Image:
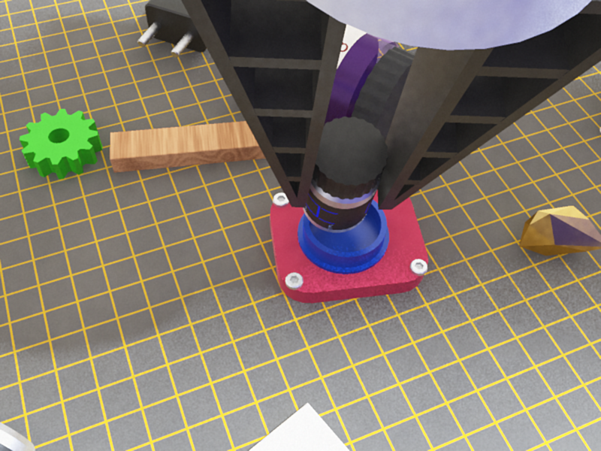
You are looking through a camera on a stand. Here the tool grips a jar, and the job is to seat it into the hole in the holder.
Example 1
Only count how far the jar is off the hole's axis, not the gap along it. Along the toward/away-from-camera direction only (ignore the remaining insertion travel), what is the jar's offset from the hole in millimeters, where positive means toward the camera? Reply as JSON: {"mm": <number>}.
{"mm": -3.6}
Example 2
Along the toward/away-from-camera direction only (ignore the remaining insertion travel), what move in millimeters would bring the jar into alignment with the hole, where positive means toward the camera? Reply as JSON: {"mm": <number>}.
{"mm": 3.6}
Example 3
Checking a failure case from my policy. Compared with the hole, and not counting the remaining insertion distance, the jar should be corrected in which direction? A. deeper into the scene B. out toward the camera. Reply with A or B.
B
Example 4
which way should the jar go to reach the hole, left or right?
right
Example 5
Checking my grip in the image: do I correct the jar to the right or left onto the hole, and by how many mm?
Right, 5.1 mm
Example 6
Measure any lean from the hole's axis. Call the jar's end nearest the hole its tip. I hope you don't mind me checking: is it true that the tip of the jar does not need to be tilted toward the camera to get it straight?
No
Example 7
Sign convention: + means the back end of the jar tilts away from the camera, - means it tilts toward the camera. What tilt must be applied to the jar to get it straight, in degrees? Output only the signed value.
+15.7
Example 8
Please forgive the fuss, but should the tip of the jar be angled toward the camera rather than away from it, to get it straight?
Yes
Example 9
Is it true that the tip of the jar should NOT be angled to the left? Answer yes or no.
yes
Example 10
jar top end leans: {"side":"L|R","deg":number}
{"side":"R","deg":3.9}
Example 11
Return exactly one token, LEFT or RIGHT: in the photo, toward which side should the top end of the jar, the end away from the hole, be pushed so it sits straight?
LEFT
